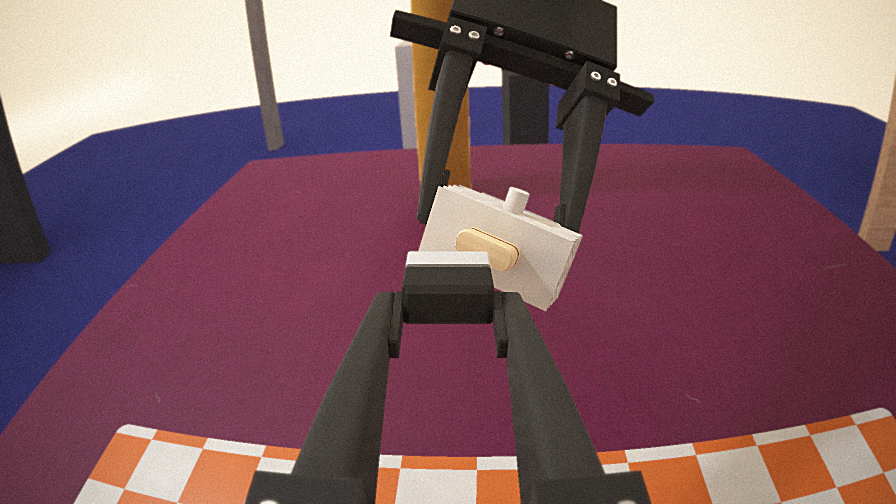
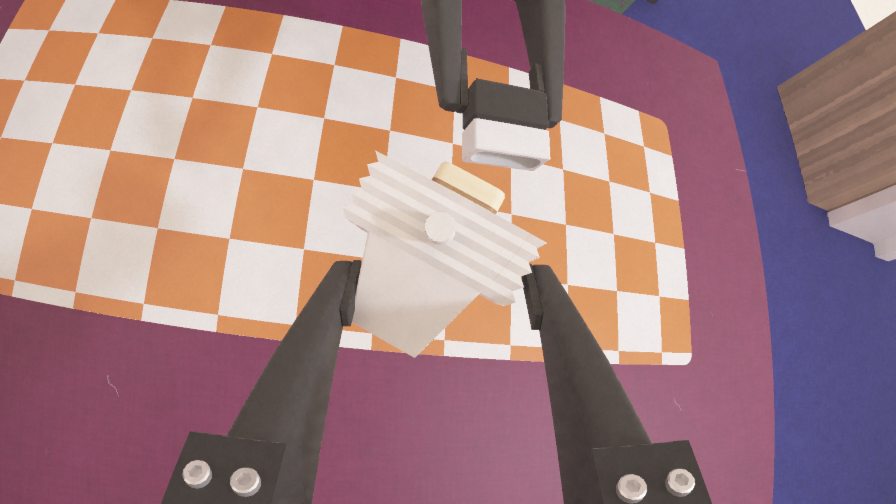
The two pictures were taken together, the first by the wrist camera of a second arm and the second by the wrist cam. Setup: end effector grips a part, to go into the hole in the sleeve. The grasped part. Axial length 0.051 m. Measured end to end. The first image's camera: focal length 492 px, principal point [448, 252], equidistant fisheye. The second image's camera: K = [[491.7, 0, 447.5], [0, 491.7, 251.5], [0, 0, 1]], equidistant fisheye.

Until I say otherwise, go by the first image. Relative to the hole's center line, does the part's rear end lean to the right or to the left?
right

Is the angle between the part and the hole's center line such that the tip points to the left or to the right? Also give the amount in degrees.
24° left

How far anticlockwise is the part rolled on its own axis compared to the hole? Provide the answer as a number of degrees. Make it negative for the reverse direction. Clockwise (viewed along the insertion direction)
16

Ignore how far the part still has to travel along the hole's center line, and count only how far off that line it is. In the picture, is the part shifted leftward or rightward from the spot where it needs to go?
It's shifted rightward.

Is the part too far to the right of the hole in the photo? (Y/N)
Y

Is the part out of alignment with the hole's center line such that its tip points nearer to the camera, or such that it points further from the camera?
nearer

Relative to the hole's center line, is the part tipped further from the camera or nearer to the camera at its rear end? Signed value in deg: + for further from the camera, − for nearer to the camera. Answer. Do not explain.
16

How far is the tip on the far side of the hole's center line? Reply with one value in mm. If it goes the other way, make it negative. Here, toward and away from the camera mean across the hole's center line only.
-1

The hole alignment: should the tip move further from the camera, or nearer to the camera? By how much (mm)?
1 mm further
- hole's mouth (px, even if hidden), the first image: [448, 268]
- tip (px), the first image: [482, 251]
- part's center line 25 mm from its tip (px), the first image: [506, 240]
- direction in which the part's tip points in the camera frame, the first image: [-0.42, 0.16, -0.89]
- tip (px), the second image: [473, 178]
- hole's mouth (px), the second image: [506, 160]
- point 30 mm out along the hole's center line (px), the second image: [507, 259]
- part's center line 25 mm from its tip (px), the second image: [431, 256]
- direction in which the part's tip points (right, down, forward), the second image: [0.48, -0.87, 0.07]
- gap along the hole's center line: 8 mm
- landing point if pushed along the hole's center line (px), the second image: [473, 152]
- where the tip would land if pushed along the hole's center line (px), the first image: [484, 261]

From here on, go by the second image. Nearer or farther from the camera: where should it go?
farther

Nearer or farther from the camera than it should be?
nearer
